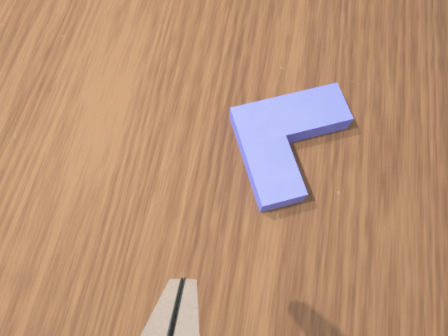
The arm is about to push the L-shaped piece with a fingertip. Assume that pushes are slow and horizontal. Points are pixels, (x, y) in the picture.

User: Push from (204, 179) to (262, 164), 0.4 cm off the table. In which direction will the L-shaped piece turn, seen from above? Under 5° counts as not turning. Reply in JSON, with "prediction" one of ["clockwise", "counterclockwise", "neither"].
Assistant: {"prediction": "counterclockwise"}
